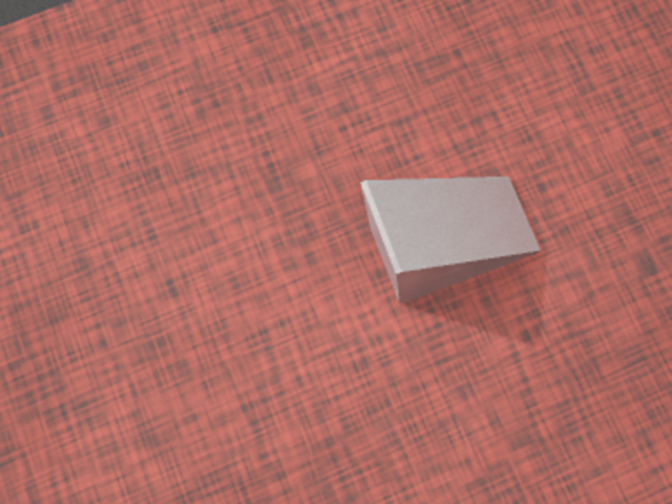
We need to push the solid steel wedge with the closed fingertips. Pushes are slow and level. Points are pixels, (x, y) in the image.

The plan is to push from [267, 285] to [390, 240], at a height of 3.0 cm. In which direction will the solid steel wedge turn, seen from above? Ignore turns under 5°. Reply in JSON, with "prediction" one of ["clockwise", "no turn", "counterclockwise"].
{"prediction": "no turn"}
